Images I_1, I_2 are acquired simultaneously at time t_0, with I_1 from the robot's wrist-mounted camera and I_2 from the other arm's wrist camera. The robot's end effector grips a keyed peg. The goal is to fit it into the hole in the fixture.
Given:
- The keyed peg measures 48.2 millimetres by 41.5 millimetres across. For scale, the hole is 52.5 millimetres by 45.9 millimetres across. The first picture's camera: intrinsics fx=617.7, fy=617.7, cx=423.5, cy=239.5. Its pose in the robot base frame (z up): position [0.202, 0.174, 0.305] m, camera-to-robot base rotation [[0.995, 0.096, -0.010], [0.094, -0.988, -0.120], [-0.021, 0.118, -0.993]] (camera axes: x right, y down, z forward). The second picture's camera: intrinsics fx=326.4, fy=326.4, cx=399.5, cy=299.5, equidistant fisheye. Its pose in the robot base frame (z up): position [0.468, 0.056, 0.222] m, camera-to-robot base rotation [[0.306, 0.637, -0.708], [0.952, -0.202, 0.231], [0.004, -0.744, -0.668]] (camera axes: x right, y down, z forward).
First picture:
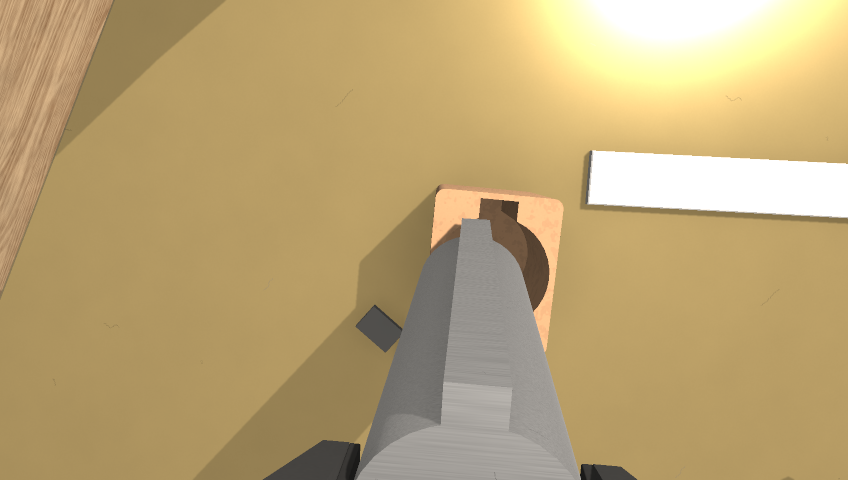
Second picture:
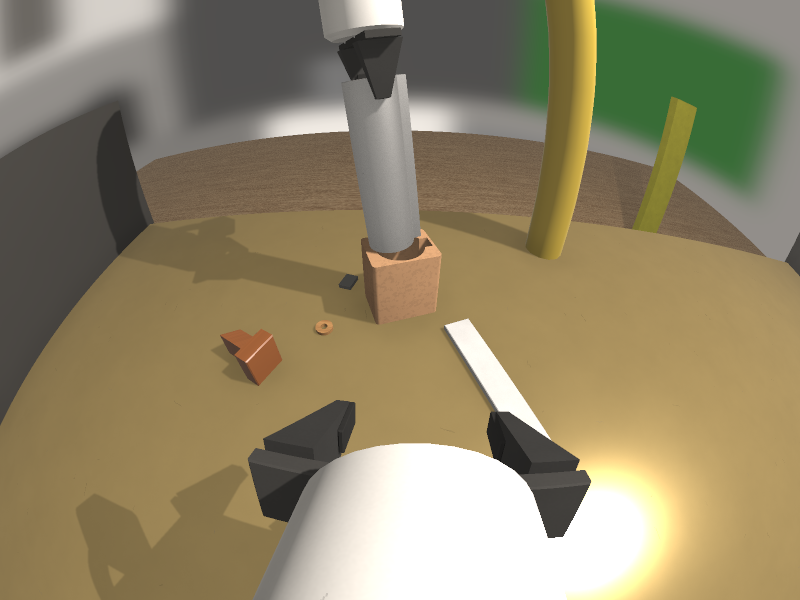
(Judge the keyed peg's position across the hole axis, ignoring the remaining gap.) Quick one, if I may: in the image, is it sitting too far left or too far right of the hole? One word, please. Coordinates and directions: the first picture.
left
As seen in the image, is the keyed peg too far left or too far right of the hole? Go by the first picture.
Too far left
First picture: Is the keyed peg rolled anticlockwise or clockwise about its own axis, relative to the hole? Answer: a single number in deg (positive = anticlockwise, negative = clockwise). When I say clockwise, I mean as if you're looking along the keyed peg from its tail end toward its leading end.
+2
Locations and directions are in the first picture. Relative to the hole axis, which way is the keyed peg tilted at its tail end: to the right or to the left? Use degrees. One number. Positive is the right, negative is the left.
-3
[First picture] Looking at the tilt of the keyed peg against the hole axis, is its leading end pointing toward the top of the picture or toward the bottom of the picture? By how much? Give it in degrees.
5° up
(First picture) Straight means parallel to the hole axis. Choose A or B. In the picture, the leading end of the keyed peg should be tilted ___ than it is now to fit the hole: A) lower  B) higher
A
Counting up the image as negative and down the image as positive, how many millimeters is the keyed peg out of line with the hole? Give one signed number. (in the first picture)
+5.0 mm
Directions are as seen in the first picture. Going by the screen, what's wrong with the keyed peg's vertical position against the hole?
It's low
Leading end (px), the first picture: (471, 286)
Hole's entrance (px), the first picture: (491, 273)
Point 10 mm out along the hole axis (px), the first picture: (494, 278)
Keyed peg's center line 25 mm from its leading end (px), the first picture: (470, 306)
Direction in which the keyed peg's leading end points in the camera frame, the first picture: [0.08, -0.21, 0.97]
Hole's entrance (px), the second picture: (399, 246)
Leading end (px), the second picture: (391, 240)
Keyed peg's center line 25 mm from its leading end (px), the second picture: (388, 216)
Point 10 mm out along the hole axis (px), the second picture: (400, 237)
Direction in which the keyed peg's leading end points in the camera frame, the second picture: [0.10, 0.75, 0.65]
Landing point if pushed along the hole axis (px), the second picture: (391, 243)
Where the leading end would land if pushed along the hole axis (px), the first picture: (470, 285)
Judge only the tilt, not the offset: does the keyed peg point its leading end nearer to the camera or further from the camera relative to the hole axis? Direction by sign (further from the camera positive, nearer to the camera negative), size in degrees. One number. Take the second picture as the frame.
-1
